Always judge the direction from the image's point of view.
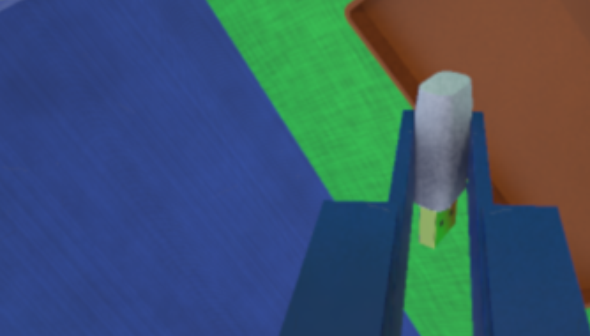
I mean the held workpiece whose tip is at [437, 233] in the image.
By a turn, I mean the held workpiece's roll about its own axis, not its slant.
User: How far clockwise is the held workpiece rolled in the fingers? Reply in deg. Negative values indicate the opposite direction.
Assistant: 27
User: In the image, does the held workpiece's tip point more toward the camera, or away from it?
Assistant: away
